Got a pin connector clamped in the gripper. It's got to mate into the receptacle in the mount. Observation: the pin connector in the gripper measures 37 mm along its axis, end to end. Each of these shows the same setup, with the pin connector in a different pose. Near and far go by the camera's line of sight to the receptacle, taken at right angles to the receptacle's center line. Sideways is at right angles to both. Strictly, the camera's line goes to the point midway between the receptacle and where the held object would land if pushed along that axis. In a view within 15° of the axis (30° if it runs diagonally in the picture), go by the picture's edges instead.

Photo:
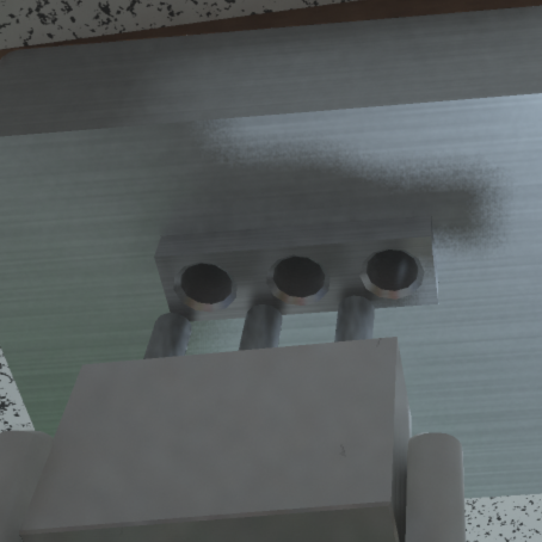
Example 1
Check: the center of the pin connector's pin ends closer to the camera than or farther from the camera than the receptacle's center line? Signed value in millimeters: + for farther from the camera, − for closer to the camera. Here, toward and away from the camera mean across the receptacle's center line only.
6.2
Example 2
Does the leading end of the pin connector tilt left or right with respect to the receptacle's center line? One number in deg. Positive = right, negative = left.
0.0
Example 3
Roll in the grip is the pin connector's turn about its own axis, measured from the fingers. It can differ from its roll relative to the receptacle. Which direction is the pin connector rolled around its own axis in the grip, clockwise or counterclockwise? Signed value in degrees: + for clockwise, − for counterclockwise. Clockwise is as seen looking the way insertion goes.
-7.1
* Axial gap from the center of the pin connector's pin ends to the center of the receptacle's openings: 1.0 mm

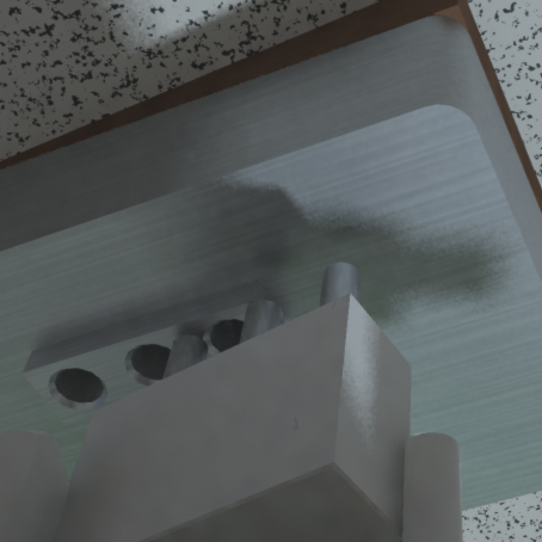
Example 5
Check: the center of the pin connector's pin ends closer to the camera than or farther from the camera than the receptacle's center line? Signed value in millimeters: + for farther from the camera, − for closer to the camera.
-14.6
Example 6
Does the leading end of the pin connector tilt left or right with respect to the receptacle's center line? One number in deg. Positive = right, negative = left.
-0.2
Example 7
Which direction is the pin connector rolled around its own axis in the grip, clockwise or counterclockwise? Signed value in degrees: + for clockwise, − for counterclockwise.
-31.2
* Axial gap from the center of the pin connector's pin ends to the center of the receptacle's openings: 1.2 mm

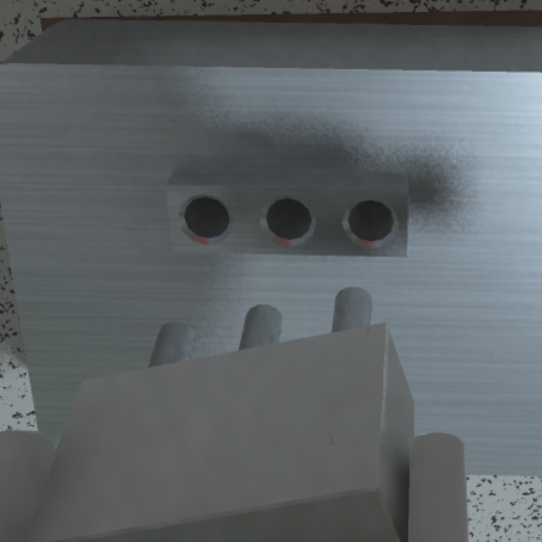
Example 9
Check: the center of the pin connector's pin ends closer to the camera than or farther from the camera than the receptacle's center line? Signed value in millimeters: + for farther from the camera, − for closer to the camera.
4.1
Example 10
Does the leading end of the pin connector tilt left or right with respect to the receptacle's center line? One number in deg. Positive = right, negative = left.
-4.8
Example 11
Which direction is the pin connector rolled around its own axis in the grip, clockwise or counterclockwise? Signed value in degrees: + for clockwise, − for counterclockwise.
-14.3
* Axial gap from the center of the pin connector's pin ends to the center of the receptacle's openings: 20.5 mm

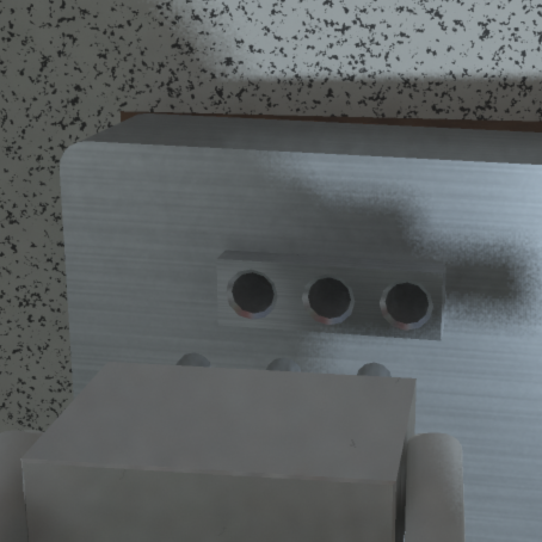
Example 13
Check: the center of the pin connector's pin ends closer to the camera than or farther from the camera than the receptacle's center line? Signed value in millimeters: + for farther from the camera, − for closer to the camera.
2.3
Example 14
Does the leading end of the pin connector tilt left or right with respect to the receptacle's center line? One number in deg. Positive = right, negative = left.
-2.3
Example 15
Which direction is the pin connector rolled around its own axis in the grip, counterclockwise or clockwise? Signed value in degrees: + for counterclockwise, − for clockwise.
-1.2
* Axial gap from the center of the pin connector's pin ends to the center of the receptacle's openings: 23.3 mm

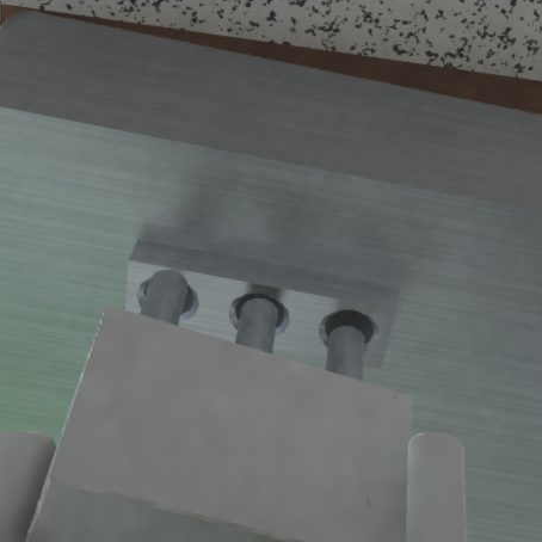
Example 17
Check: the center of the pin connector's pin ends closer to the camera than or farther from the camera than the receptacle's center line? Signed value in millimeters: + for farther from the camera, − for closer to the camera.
-2.6
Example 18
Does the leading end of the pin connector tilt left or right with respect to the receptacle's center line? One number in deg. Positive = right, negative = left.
-3.5
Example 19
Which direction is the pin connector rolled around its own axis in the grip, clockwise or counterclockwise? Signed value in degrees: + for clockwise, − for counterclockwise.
23.9
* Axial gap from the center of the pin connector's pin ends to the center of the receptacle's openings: 2.0 mm

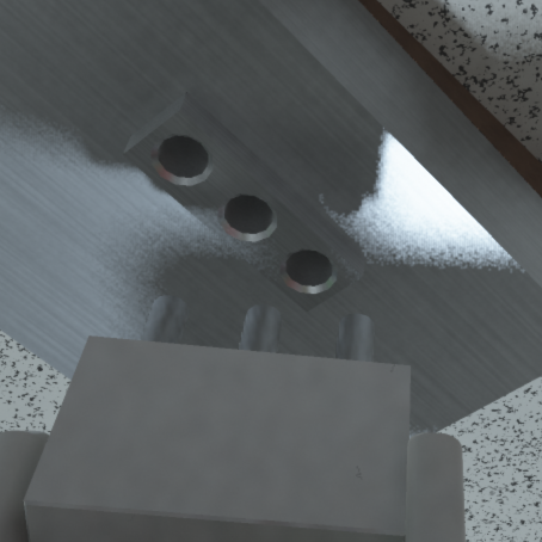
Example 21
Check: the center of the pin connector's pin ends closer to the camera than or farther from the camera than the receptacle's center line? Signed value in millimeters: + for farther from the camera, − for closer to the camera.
5.8
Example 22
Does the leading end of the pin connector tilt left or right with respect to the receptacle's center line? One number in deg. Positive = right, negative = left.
-0.6
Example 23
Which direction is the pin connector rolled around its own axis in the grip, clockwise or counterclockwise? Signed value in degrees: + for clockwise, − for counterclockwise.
6.8
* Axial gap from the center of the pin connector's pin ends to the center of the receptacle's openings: 12.1 mm

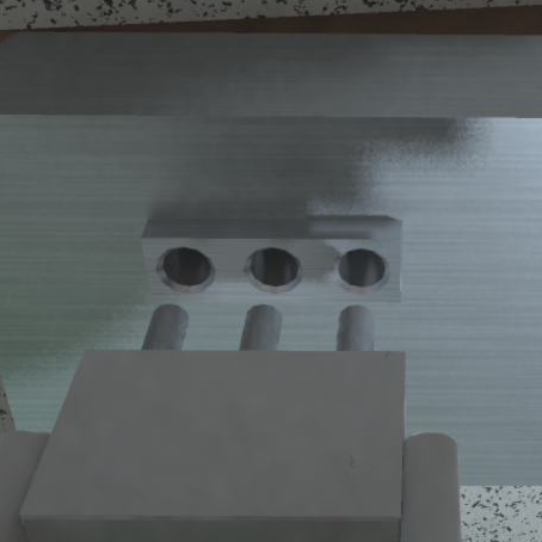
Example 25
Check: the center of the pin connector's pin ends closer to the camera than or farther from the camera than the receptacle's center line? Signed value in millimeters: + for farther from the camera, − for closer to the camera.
0.0
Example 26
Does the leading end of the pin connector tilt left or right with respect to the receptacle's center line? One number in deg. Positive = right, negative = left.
0.0
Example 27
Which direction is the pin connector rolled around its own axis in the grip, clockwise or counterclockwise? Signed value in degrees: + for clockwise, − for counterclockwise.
0.0
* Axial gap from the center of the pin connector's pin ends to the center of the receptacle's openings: 10.0 mm

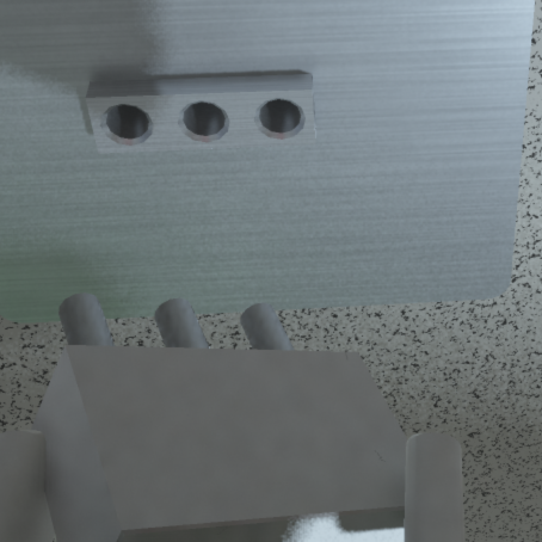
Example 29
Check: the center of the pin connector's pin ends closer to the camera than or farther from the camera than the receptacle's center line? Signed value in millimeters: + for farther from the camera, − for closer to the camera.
-2.6
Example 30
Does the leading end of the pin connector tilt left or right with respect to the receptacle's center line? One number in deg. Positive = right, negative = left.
-21.1
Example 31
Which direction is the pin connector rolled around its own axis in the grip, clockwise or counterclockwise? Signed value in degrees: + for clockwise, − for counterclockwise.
29.0
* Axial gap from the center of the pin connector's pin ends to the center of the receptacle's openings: 44.3 mm
